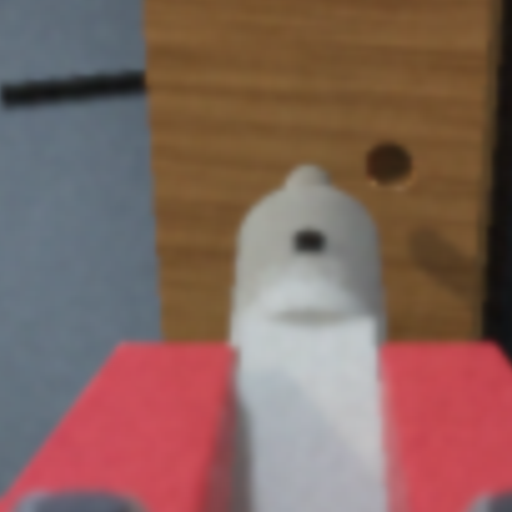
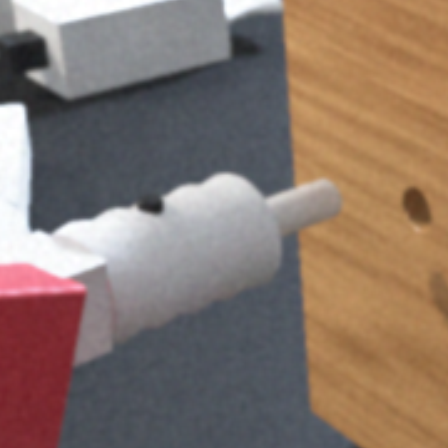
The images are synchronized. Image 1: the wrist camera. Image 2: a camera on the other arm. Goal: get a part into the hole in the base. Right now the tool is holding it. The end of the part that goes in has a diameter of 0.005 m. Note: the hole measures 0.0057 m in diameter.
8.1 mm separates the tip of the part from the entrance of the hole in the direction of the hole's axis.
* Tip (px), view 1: (309, 186)
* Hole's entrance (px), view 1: (389, 167)
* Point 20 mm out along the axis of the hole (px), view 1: (357, 259)
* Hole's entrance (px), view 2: (416, 209)
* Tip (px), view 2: (328, 198)
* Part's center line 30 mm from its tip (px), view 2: (137, 268)
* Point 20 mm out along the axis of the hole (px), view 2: (280, 255)
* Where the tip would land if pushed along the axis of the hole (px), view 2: (381, 181)
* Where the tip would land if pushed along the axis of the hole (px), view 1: (324, 152)
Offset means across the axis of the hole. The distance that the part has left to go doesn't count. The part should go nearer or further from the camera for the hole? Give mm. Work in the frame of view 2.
Nearer, 5.8 mm.
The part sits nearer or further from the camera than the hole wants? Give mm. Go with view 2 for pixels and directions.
Further, 5.8 mm.
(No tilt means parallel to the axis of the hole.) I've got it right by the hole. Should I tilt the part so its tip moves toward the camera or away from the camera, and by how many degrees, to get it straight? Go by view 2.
Tip toward the camera, 13°
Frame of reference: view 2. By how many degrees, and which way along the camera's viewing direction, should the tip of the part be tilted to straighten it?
13° toward the camera
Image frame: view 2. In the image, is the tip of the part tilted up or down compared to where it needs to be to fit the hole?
up
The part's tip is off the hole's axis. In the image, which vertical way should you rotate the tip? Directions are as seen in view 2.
Down
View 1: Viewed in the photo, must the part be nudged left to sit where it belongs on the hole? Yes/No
No
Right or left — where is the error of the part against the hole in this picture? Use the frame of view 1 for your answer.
Left
